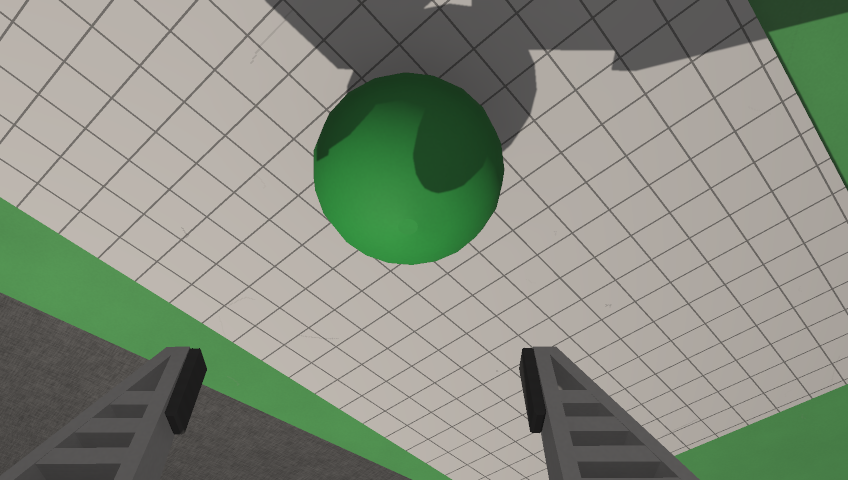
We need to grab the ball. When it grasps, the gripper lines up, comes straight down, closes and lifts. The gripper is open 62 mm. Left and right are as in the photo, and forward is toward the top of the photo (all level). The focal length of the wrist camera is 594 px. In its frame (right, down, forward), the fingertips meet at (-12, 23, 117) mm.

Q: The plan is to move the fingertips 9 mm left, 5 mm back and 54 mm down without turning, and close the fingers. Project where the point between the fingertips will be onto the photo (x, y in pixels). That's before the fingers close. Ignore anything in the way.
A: (344, 216)

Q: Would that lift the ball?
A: No

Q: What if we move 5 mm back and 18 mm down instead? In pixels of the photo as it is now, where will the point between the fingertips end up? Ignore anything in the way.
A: (370, 311)

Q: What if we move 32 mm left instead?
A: (201, 358)

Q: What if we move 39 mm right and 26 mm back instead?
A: (543, 432)
